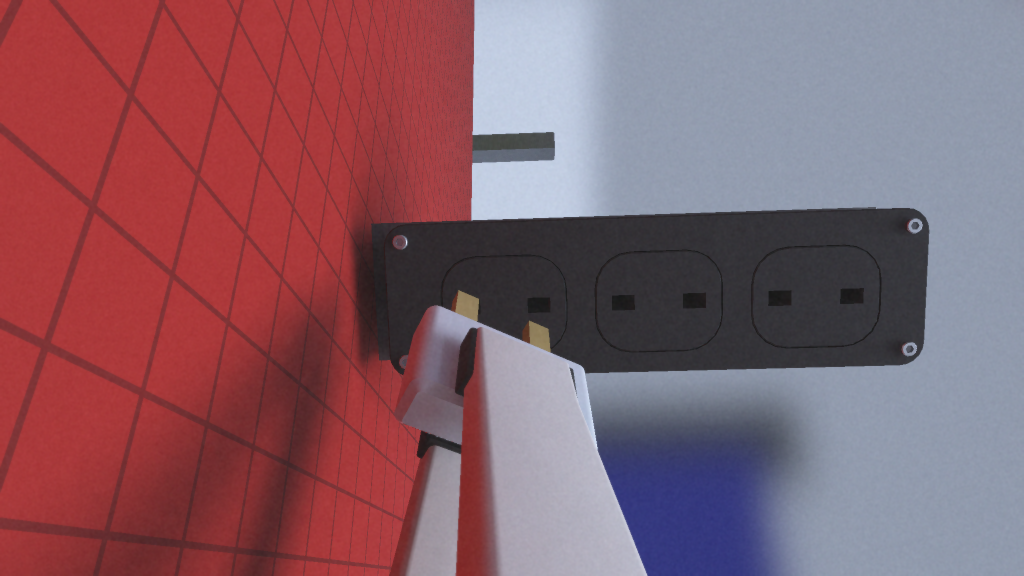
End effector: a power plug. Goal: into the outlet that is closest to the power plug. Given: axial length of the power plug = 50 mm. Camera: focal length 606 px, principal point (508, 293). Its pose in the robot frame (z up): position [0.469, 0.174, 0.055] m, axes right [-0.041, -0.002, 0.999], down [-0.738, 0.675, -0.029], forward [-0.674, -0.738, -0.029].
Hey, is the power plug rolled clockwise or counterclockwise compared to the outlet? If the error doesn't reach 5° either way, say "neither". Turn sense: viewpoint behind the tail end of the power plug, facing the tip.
Clockwise

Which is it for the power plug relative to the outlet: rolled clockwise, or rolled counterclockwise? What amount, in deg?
Clockwise, 29°

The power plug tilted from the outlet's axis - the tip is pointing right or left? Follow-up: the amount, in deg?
Left, 1°

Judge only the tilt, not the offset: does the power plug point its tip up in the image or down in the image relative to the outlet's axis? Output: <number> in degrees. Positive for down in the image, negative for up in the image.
-24

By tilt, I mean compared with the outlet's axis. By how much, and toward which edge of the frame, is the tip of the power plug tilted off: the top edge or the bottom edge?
24° toward the top edge

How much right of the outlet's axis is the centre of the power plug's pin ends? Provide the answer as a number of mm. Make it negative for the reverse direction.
-0.2

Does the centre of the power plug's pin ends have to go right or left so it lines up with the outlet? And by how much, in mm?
Right, 0.2 mm

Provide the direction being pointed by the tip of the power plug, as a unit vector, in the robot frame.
[-0.20, -0.98, -0.01]

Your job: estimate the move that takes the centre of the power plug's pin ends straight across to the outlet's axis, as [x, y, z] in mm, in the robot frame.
[-0.2, 0.1, 0.2]

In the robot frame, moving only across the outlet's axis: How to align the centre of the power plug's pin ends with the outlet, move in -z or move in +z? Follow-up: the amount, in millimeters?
+z, 0.2 mm

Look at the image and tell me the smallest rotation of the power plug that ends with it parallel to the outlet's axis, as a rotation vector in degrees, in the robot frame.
[0, 0, -24]

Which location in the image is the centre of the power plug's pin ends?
(501, 314)

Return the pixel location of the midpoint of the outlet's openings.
(503, 306)

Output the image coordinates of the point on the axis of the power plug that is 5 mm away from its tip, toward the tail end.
(500, 324)

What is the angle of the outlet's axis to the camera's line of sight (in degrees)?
8°

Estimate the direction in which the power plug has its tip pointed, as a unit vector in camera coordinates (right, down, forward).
[0.00, -0.51, 0.86]

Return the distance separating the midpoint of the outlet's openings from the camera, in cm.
19.0 cm

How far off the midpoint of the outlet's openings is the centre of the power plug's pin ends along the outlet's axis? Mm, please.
Hard to tell when looking along the axis: about 4 to 24 mm. A side view would help.
